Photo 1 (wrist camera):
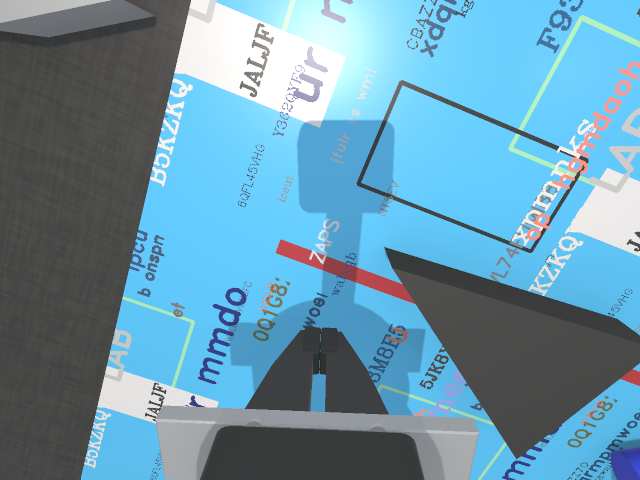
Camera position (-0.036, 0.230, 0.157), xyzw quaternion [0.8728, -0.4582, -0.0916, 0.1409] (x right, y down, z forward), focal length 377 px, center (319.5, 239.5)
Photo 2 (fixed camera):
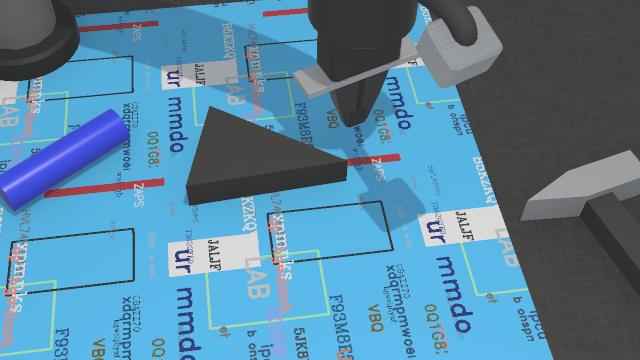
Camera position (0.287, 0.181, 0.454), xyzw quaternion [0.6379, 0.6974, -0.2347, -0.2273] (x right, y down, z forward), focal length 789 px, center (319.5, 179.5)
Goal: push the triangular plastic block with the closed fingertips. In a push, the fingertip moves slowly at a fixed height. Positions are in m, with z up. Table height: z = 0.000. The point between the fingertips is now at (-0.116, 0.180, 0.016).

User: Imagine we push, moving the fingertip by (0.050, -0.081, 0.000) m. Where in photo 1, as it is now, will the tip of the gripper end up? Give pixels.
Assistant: (539, 349)

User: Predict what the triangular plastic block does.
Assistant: It slides, and turns clockwise by about 30° (seen from above).
